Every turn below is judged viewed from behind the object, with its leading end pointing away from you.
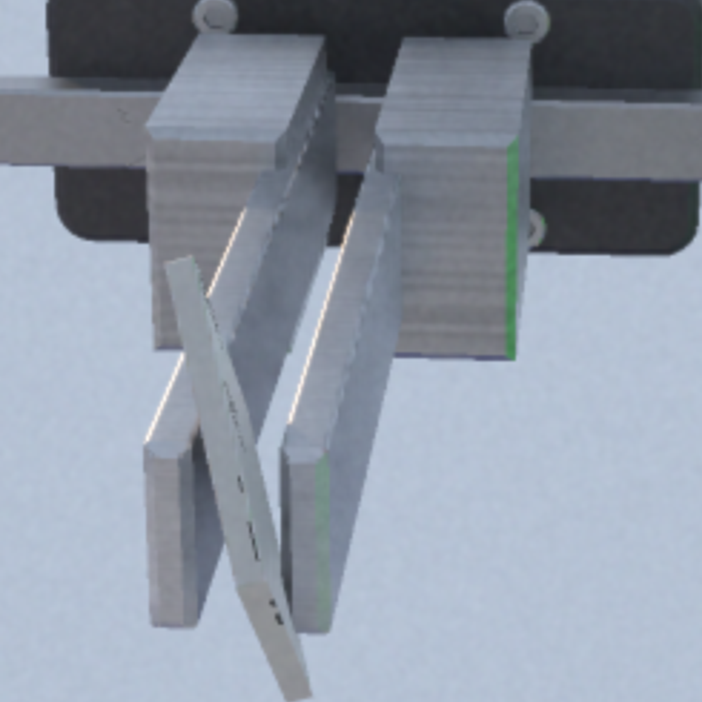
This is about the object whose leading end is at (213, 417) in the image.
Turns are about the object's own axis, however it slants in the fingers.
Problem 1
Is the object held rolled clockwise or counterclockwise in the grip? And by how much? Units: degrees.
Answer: clockwise, 16.8°
